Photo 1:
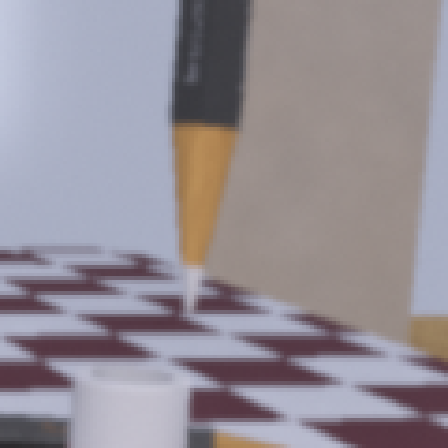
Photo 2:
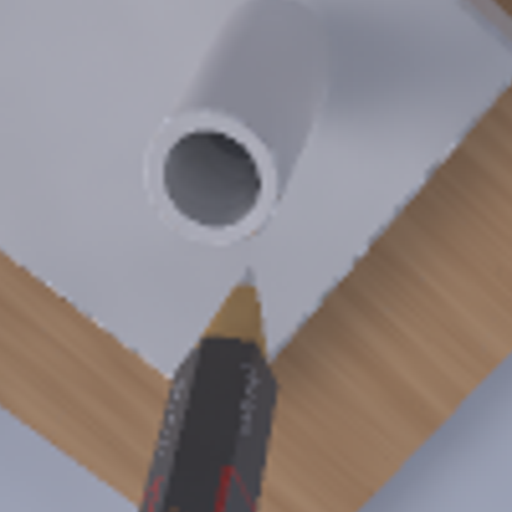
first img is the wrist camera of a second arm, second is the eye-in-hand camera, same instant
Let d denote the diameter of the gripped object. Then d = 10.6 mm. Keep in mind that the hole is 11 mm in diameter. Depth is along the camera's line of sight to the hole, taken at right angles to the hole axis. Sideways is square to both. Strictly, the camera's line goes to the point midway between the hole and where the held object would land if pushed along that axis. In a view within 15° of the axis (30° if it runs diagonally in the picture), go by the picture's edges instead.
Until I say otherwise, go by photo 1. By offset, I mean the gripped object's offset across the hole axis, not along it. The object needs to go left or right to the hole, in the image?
Left
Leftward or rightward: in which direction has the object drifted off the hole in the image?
Rightward
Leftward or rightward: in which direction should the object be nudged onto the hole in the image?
Leftward
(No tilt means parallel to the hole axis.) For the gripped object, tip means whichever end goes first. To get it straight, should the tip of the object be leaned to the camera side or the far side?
Lean it 5° to the far side.
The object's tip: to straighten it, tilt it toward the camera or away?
Away, by 5°.
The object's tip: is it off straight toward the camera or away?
Toward, by 5°.
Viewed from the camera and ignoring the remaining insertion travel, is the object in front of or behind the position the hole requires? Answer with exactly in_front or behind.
behind
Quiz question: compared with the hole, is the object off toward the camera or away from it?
Away from it
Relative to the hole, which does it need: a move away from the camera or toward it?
toward
